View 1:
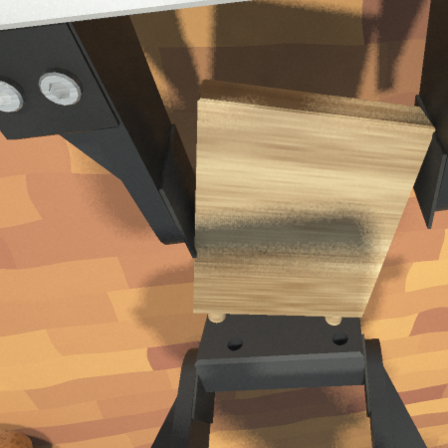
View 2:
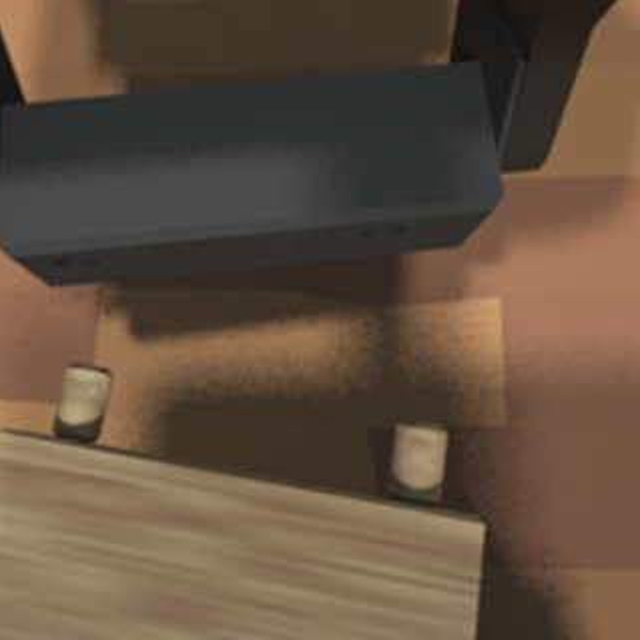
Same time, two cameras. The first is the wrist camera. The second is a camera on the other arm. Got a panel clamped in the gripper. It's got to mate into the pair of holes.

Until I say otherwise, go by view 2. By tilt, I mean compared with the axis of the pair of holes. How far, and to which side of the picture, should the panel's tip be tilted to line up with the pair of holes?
16° to the left

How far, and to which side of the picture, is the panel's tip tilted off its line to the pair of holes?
16° to the right

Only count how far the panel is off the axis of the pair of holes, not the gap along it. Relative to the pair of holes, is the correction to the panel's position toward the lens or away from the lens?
Away from the lens

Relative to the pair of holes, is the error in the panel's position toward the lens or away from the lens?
Toward the lens

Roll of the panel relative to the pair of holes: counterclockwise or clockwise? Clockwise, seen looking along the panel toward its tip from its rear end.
counterclockwise

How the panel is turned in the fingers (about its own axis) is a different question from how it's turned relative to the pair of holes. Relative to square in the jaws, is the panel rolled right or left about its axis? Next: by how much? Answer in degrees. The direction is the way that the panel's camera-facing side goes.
left, 1 degree

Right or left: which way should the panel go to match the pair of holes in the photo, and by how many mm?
Left, 0.8 mm

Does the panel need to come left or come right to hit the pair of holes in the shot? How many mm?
Left, 0.8 mm
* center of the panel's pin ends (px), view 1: (276, 318)
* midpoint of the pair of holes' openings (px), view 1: (287, 341)
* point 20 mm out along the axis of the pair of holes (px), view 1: (278, 297)
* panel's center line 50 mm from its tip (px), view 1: (306, 169)
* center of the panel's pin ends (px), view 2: (251, 393)
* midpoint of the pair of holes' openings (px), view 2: (230, 247)
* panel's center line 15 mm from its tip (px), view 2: (221, 562)
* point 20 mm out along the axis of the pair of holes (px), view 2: (247, 445)
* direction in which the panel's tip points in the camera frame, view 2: [0.17, -0.93, 0.32]
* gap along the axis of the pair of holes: 15.4 mm
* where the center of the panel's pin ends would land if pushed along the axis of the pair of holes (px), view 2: (237, 238)
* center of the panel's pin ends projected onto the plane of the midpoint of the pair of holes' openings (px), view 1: (283, 351)
